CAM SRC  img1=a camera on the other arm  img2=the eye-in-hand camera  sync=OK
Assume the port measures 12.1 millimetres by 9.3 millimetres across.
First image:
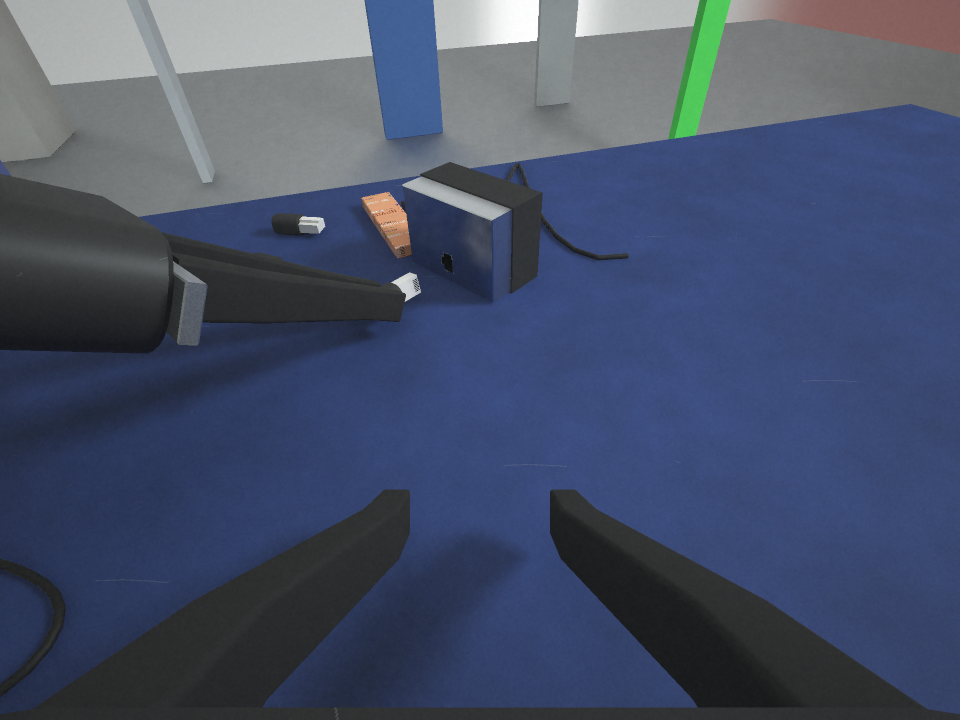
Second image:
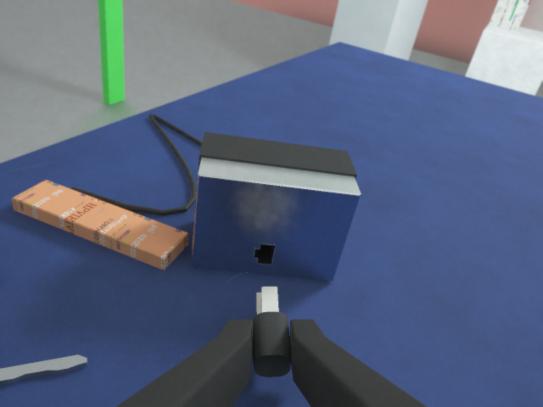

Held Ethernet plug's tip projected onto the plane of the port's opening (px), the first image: (449, 263)
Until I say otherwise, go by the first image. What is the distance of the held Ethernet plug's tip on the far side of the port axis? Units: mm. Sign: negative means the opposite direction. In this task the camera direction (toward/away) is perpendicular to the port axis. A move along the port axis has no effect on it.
-0.6
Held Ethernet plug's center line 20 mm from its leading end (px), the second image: (270, 332)
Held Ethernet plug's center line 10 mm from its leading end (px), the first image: (402, 289)
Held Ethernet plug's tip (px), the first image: (415, 282)
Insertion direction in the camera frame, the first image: [0.68, -0.51, 0.53]
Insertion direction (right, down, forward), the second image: [-0.03, -0.55, 0.84]
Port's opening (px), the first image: (448, 262)
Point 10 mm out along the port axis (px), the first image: (436, 269)
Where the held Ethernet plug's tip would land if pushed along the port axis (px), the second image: (267, 254)
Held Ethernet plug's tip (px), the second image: (269, 295)
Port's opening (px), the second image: (266, 254)
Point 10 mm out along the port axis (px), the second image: (266, 268)
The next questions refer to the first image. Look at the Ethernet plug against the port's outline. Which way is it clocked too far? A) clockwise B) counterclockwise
B
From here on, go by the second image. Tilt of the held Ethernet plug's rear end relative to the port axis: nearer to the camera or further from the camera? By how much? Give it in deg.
0.0°
